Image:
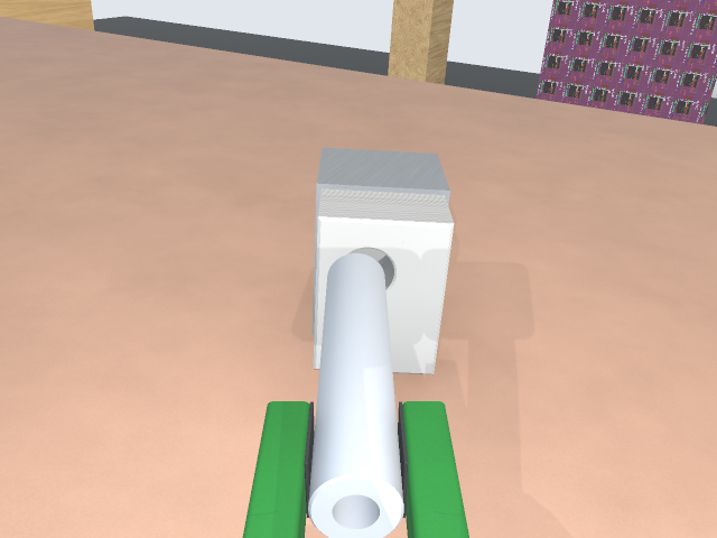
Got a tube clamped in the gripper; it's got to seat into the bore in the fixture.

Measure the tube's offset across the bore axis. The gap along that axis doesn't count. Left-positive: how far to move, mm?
-4 mm
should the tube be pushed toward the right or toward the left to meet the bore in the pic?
toward the right
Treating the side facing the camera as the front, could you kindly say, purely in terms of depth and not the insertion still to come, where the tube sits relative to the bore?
In front of it
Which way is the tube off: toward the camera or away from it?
Toward the camera, 7 mm.
